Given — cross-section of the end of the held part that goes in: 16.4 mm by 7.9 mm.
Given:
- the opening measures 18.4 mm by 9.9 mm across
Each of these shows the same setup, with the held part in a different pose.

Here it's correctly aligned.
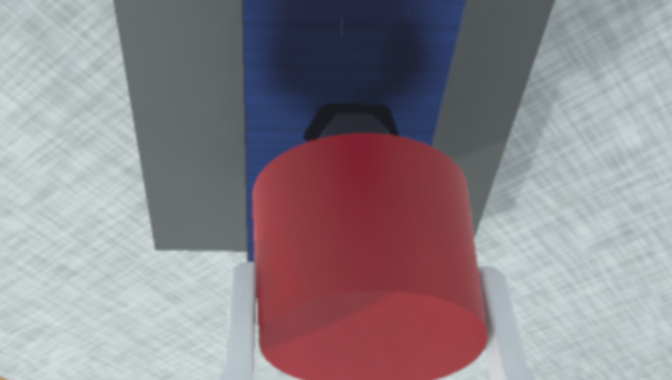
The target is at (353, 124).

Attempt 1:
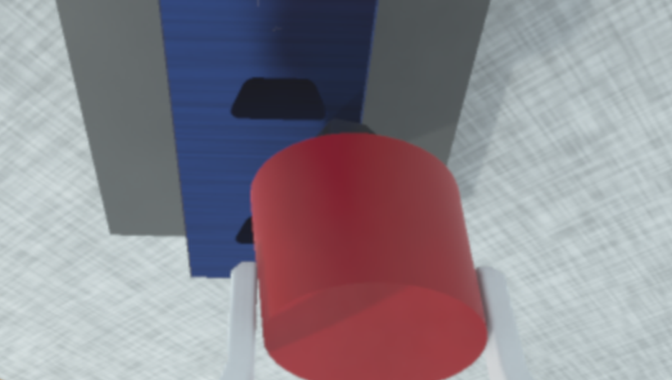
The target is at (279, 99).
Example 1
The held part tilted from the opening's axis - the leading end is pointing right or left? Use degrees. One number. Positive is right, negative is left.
-2.6
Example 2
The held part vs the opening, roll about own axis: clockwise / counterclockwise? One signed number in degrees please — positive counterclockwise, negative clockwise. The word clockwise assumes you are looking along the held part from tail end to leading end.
-13.5
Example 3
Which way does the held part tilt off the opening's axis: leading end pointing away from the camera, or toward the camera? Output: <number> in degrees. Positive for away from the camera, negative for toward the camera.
2.8
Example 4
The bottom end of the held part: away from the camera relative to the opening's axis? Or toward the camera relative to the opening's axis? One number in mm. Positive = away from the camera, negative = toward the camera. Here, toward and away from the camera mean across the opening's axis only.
6.7
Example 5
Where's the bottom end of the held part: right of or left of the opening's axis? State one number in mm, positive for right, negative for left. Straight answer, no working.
12.4

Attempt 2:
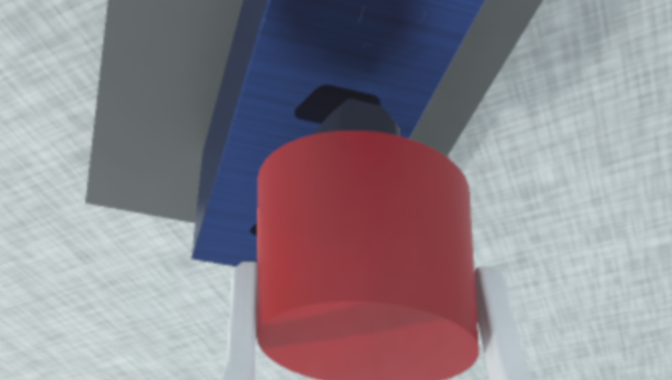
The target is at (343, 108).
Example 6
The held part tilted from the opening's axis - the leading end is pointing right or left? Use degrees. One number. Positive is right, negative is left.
3.0
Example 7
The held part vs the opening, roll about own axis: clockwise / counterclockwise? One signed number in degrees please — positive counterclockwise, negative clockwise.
-1.0
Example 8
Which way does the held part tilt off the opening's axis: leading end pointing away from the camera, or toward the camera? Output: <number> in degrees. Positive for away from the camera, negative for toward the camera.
-4.7
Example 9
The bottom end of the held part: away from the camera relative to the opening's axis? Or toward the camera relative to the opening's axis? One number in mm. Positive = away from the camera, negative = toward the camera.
-5.4
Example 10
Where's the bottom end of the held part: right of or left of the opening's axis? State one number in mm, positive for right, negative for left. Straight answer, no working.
3.5
